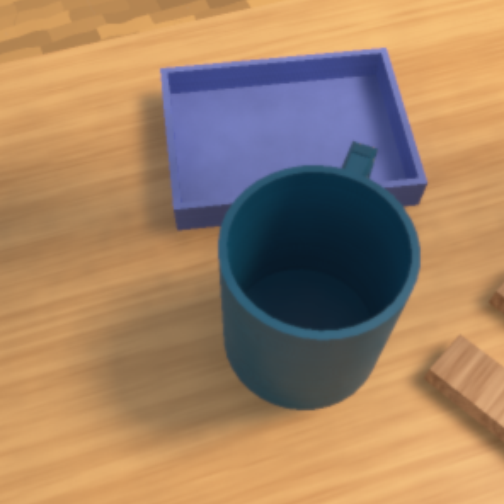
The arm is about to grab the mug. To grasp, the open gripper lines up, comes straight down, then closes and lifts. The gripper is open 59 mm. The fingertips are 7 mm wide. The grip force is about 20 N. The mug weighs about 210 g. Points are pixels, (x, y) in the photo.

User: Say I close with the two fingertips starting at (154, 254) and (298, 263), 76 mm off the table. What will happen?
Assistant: It's held firmly, and lifts cleanly.
